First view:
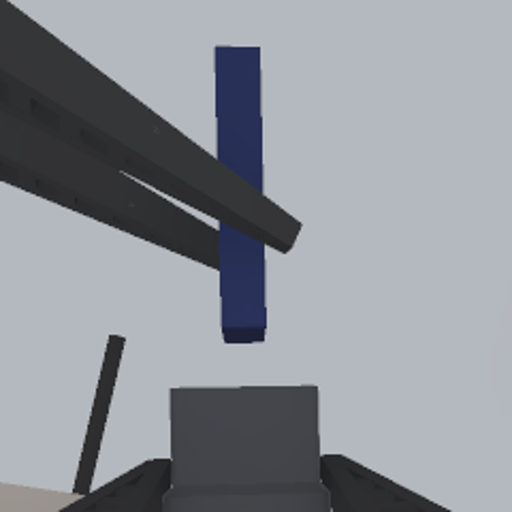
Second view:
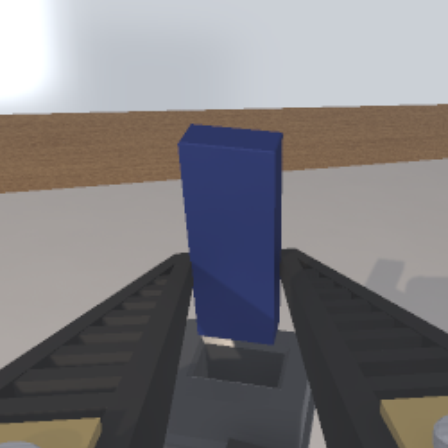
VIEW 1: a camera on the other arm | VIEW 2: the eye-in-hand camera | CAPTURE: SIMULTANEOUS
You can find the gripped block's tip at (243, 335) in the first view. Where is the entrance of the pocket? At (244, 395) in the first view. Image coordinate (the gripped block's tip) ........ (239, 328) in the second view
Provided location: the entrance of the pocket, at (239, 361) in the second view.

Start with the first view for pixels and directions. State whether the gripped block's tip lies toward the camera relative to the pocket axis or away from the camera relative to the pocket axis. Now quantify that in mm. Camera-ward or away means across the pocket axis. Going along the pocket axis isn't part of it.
0.3 mm toward

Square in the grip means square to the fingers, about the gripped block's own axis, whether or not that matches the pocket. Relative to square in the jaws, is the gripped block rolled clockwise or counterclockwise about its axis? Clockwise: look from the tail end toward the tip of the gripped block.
Clockwise
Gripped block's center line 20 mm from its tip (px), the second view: (236, 257)
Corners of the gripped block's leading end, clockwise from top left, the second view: (207, 312), (279, 321), (273, 346), (198, 335)
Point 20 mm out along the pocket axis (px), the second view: (236, 297)
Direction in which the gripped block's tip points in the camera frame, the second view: [-0.02, 0.78, 0.63]
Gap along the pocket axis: 10.5 mm
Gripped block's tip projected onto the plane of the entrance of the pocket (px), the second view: (241, 361)
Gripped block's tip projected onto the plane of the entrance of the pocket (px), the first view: (245, 395)
